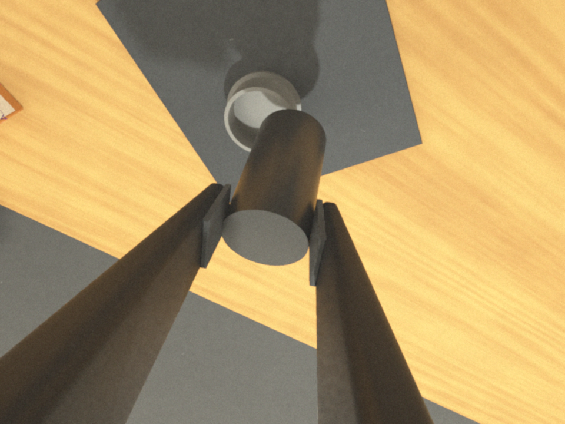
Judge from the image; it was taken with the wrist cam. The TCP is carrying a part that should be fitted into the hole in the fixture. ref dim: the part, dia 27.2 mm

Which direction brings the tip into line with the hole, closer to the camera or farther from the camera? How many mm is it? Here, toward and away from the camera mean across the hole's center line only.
Farther, 6.6 mm
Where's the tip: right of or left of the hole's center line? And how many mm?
Right, 15.2 mm
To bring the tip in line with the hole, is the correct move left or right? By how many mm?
Left, 15.2 mm
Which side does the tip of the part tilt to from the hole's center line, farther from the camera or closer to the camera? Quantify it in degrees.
Closer, 10 deg
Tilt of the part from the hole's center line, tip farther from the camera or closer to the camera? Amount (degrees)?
Closer, 10 deg
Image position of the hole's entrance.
(259, 122)
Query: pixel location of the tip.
(292, 139)
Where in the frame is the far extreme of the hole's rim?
(251, 149)
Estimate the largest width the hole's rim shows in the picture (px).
64 px
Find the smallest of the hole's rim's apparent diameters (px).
57 px
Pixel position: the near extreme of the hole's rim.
(267, 93)
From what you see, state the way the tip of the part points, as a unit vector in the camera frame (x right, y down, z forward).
[0.18, -0.74, 0.65]
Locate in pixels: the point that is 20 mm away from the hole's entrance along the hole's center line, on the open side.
(250, 144)
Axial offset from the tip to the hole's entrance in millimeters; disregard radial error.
17.4 mm
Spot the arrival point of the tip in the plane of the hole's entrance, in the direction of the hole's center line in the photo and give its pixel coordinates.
(296, 120)
